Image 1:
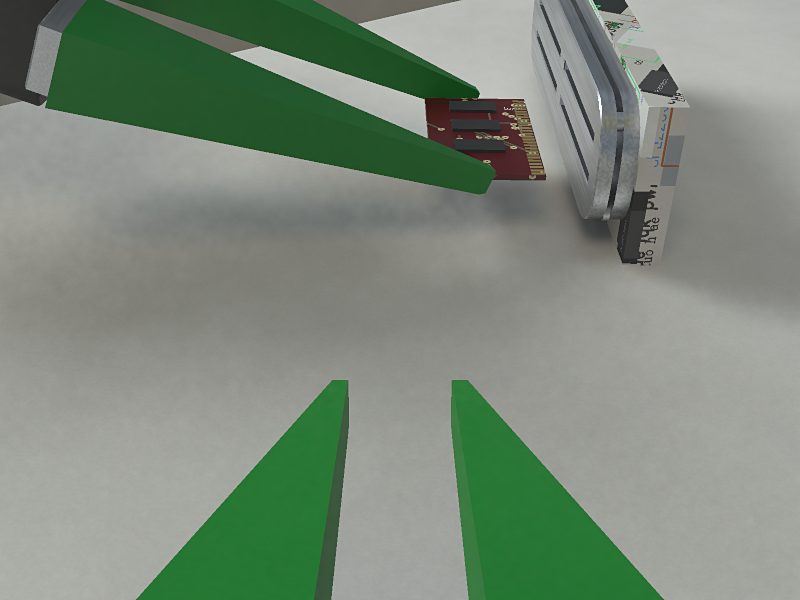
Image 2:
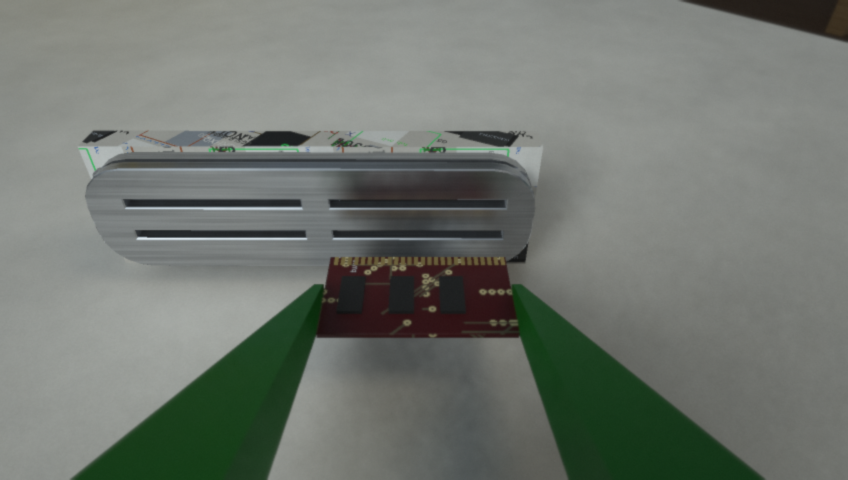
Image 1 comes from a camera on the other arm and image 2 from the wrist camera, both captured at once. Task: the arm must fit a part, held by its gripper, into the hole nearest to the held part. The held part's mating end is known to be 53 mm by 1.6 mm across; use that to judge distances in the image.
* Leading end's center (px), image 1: (534, 137)
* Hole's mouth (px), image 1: (573, 136)
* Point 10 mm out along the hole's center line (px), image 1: (539, 136)
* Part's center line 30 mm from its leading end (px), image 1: (433, 135)
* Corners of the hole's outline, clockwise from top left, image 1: (560, 96), (588, 174), (587, 184), (559, 105)
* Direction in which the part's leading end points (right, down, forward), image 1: [1.00, 0.01, 0.02]
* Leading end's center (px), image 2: (417, 258)
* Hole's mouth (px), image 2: (417, 235)
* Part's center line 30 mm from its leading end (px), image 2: (417, 331)
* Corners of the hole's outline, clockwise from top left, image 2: (332, 231), (503, 231), (502, 239), (333, 238)
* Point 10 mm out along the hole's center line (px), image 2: (417, 254)
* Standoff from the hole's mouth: 1.14 cm
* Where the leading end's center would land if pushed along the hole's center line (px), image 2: (417, 235)
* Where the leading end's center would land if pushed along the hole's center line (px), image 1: (572, 137)
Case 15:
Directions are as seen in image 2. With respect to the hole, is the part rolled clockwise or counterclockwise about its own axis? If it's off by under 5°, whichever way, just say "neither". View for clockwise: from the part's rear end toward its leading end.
neither
